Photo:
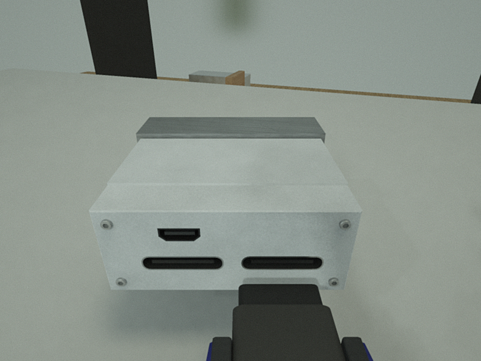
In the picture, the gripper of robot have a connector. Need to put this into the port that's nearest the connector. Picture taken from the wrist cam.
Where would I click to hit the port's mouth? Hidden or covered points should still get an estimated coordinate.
[282, 263]

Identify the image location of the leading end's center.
[278, 288]

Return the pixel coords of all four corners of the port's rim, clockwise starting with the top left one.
[243, 257], [322, 257], [320, 268], [243, 268]

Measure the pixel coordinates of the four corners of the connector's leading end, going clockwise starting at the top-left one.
[238, 283], [318, 283], [316, 293], [238, 293]

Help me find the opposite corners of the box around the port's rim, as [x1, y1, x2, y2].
[243, 257, 322, 268]

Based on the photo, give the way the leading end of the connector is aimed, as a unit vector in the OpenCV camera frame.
[0.00, -0.48, 0.88]

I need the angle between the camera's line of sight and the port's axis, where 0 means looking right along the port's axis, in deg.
44.2 degrees

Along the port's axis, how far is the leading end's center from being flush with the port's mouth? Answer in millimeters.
6.7 mm

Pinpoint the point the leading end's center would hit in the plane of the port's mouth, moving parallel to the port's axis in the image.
[276, 275]

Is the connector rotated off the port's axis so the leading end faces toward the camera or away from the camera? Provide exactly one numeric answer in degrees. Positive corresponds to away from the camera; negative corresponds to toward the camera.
0.0

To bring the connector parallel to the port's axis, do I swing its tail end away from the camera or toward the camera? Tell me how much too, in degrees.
0.0 degrees

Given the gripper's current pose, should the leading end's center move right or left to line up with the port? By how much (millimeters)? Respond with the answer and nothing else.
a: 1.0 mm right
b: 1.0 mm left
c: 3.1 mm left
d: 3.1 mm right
d

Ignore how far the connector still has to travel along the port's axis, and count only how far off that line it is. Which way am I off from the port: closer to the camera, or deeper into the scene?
Deeper into the scene.

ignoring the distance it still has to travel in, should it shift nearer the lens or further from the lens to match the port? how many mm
nearer the lens, 6.1 mm
